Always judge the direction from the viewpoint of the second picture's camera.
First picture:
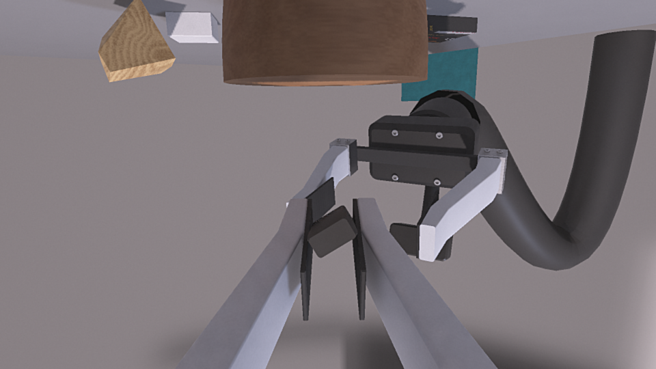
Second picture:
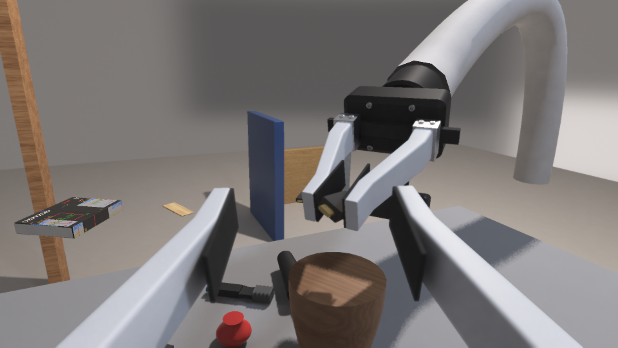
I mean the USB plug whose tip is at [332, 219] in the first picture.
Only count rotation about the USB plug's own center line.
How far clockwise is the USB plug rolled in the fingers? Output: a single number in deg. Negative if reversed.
30
